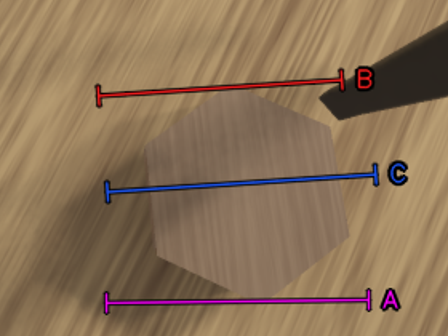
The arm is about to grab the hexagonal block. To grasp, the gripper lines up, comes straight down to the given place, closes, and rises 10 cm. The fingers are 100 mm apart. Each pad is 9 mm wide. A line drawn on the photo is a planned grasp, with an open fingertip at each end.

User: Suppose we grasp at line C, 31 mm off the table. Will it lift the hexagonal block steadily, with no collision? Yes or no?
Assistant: Yes
